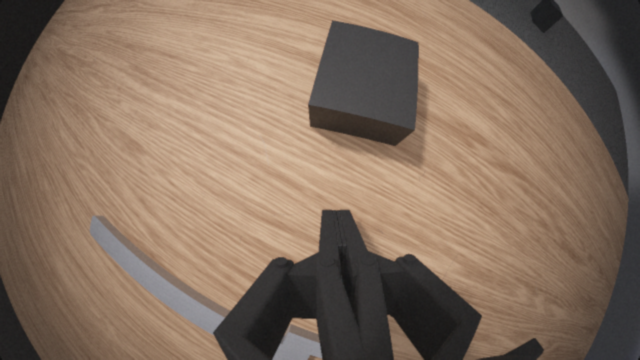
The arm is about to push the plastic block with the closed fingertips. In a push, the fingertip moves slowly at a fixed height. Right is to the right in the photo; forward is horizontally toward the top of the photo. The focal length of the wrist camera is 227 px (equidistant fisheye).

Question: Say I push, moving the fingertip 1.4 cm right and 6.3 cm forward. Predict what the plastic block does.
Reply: It slides along with almost no turn.

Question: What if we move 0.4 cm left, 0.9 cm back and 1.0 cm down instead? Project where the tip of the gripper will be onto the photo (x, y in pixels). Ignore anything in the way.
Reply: (326, 241)

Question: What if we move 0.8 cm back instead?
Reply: (335, 243)
